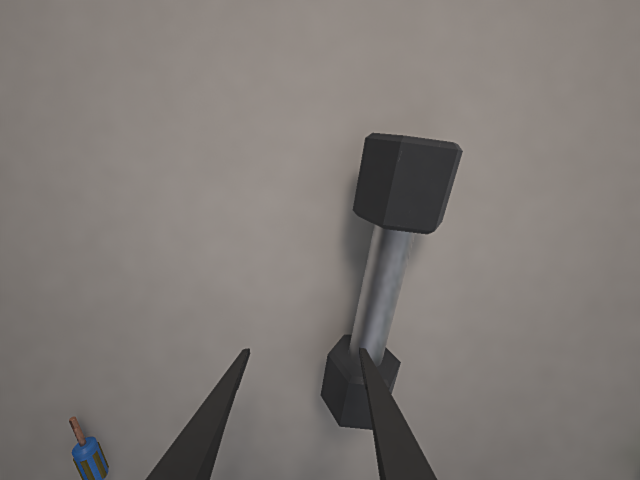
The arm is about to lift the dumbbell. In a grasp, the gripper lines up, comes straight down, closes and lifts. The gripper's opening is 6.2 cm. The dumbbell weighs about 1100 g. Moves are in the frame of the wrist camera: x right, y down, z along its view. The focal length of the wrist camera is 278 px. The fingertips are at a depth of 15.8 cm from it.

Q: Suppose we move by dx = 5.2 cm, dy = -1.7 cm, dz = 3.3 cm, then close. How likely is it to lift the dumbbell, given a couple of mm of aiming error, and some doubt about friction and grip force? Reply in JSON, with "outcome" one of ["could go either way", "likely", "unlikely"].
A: {"outcome": "could go either way"}

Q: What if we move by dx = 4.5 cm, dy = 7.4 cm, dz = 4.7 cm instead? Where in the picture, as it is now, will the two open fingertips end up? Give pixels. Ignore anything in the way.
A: (327, 425) and (411, 425)

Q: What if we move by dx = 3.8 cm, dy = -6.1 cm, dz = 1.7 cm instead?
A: (316, 243) and (415, 242)
